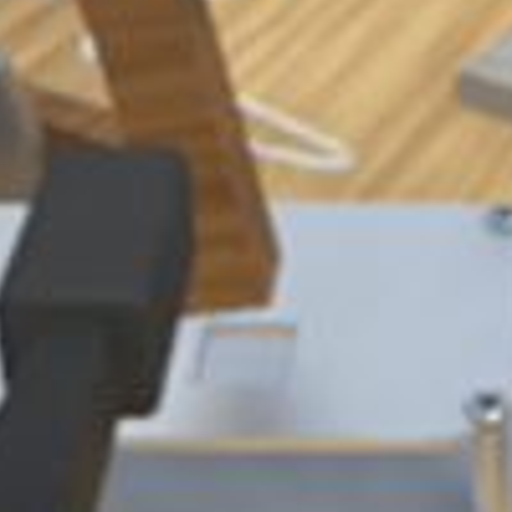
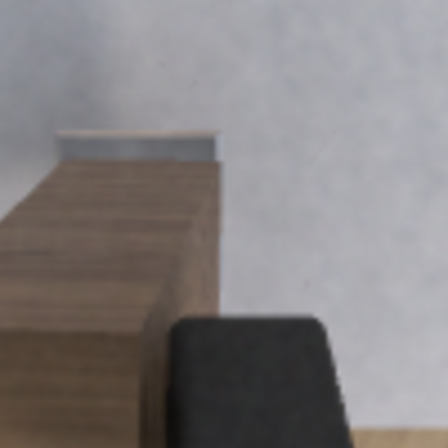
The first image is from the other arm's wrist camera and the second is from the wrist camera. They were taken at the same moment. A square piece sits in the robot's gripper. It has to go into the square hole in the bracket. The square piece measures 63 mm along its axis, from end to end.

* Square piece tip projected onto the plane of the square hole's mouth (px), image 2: (137, 214)

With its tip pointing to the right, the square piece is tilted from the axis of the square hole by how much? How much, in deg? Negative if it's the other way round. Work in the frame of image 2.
8

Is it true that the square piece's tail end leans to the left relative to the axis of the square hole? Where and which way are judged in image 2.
Yes
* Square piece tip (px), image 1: (233, 286)
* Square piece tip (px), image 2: (142, 237)
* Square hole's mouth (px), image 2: (138, 214)
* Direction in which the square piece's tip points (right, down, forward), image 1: [0.19, 0.81, 0.55]
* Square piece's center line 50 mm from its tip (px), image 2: (52, 388)

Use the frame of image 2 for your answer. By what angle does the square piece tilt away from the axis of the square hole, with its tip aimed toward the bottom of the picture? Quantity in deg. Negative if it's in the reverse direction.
0

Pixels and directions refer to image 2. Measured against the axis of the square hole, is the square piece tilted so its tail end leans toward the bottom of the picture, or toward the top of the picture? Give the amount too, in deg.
0°
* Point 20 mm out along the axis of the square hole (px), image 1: (226, 232)
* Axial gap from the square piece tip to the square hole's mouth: 11 mm
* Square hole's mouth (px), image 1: (244, 352)
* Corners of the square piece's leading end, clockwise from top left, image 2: (65, 158), (222, 160), (218, 315), (65, 311)
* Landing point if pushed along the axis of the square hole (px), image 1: (243, 352)
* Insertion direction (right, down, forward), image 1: [0.05, 0.82, 0.57]
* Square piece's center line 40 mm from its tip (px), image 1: (151, 24)
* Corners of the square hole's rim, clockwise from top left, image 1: (207, 325), (296, 325), (282, 382), (190, 381)
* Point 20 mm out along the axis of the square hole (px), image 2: (148, 257)
